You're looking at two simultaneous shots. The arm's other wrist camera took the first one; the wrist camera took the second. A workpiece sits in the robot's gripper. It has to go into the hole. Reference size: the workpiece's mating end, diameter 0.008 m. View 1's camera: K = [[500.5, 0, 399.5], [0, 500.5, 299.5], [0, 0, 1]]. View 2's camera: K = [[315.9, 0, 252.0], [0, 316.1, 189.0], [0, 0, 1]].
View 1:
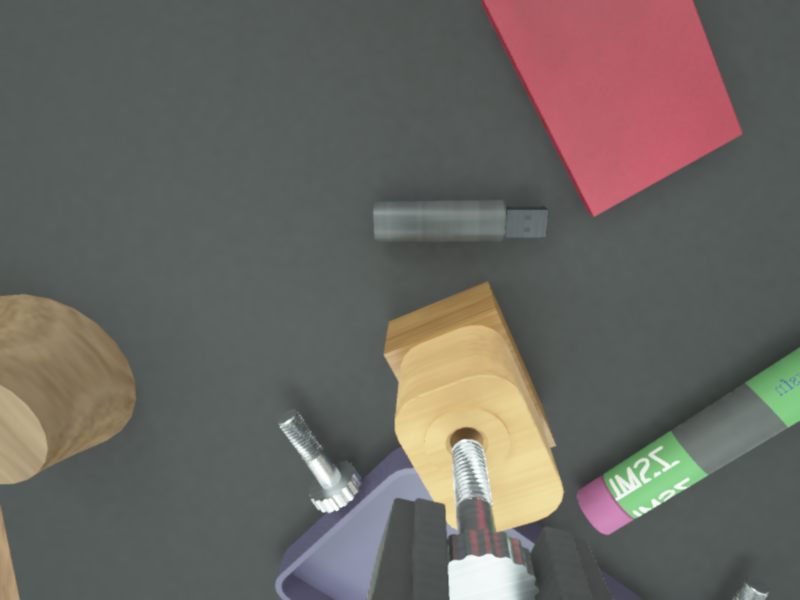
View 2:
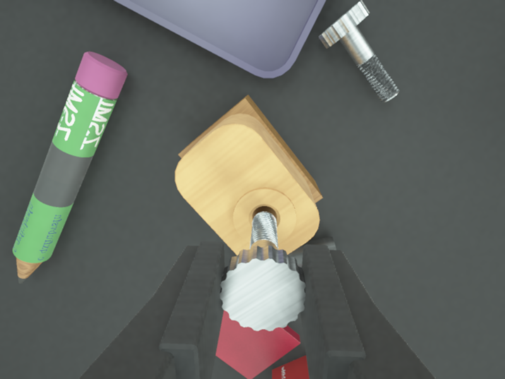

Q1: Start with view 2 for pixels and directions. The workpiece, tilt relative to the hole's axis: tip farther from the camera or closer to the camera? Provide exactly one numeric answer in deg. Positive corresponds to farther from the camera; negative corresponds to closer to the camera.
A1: 0
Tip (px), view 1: [467, 451]
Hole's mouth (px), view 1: [466, 444]
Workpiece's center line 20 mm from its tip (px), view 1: [475, 517]
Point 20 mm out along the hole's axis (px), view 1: [473, 506]
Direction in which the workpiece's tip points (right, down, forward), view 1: [0.05, -0.40, 0.91]
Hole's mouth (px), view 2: [264, 218]
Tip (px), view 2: [264, 222]
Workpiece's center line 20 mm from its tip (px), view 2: [263, 255]
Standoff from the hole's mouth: 2.6 mm
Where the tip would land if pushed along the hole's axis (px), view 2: [264, 218]
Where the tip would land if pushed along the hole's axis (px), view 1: [466, 444]
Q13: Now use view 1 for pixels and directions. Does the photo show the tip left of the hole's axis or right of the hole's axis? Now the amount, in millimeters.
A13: 0.0 mm
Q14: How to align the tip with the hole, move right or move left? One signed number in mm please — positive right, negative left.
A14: 0.0
